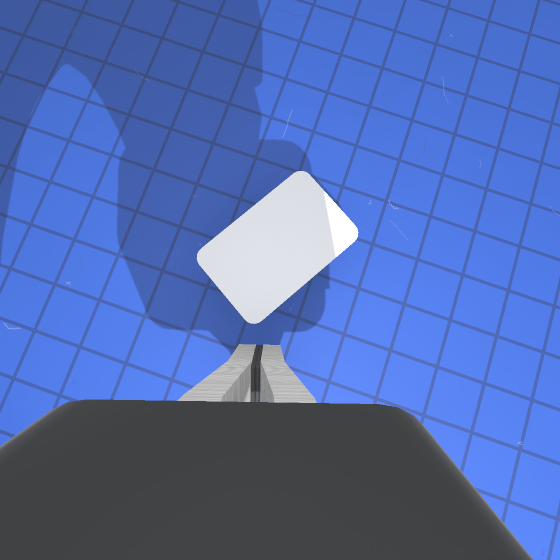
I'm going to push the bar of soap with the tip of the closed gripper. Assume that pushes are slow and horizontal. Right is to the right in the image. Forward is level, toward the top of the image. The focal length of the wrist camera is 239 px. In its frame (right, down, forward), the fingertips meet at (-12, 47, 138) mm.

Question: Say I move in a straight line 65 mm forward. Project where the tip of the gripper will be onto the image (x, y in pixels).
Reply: (259, 250)

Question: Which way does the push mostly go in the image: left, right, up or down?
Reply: up

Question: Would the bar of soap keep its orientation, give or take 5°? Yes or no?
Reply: No
